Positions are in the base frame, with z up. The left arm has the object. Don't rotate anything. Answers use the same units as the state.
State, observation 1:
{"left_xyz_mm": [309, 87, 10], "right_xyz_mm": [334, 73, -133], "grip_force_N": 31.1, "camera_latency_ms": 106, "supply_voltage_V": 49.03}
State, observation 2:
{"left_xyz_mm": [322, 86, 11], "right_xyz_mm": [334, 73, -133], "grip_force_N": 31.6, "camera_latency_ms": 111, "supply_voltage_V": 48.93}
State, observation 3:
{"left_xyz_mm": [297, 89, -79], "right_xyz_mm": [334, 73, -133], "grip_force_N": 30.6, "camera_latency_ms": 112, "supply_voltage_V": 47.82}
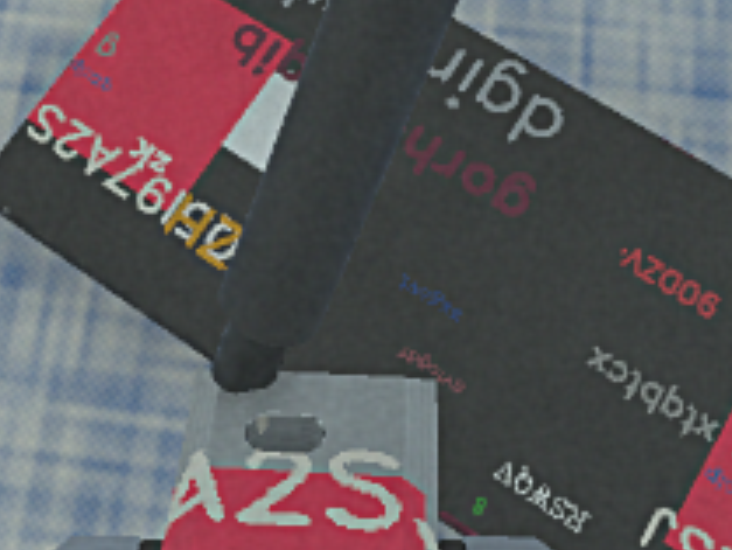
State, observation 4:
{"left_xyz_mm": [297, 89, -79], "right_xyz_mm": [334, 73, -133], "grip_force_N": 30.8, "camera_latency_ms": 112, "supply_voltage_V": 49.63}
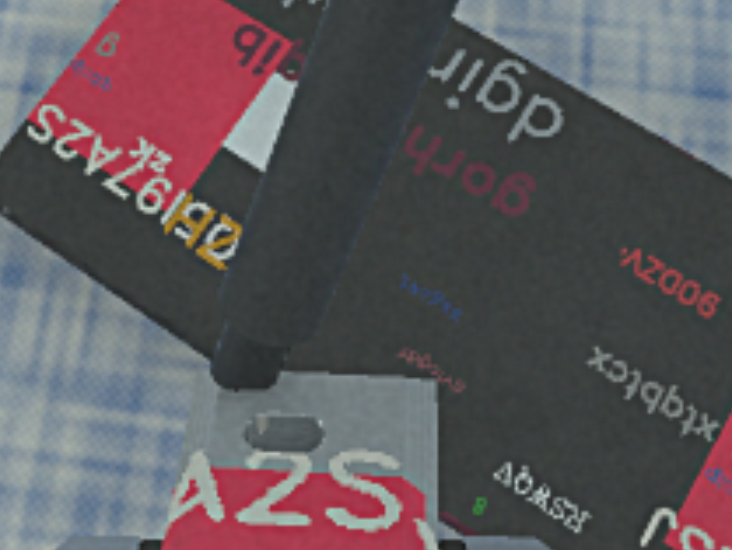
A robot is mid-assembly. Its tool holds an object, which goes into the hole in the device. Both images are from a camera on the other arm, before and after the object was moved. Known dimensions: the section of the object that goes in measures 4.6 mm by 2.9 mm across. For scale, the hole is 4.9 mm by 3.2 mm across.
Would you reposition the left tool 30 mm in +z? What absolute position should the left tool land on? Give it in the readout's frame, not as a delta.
[297, 89, -49]
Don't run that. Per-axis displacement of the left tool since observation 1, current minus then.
[-12, 2, -89]
